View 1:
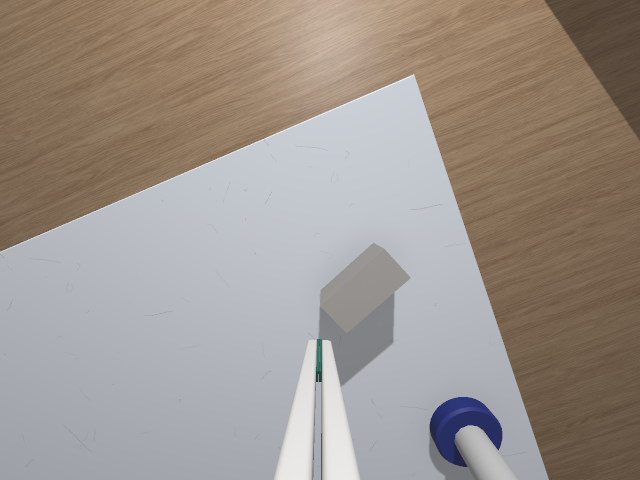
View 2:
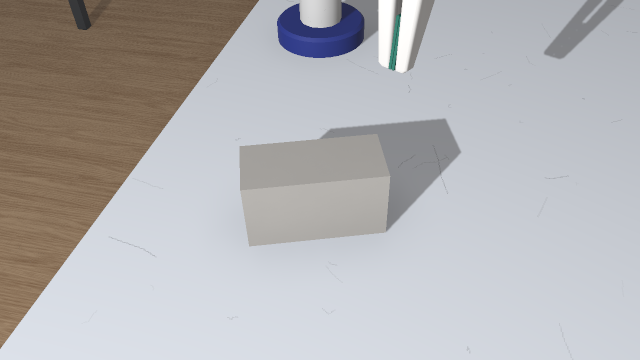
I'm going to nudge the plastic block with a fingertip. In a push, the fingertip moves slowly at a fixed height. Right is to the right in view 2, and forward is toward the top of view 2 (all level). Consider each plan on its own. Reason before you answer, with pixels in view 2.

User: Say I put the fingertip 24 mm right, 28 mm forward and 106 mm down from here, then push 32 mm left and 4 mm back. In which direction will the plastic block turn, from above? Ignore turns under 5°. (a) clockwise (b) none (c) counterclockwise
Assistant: Center of mass: (313, 189)
Path: (416, 179) to (370, 183)
The line of the push goes through the center of mass.
That leaves almost no lever to turn it.
Answer: b

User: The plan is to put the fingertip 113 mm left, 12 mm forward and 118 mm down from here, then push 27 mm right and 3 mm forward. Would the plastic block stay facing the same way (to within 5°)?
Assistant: Center of mass: (313, 189)
Path: (217, 211) to (256, 207)
The line of the push goes through the center of mass.
That leaves almost no lever to turn it.
Answer: Yes

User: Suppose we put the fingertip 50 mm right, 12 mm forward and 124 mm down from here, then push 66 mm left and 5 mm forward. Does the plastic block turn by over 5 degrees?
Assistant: Center of mass: (313, 189)
Path: (454, 213) to (357, 210)
The line of the push goes through the center of mass.
That leaves almost no lever to turn it.
Answer: No.

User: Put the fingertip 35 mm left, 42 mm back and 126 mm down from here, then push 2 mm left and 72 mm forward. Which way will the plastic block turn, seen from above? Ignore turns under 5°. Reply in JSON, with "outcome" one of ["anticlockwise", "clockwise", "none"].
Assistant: Center of mass: (313, 189)
Path: (333, 280) to (329, 199)
Looking along the push, its line passes 11 mm right of the center of mass.
Pushing on the right turns it counterclockwise.
Answer: {"outcome": "anticlockwise"}

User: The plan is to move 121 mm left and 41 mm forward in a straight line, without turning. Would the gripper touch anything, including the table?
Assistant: Path of the gripper's tip: (395, 67) to (181, 34)
Height above the table: 132 mm to 132 mm
Nothing is in the way.
Answer: No

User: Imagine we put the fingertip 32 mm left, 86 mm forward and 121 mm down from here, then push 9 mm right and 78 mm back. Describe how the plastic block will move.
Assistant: Center of mass: (313, 189)
Path: (334, 145) to (349, 217)
Looking along the push, its line passes 23 mm left of the center of mass.
Pushing on the left turns it clockwise.
Answer: It slides, and turns clockwise by about 40° (seen from above).
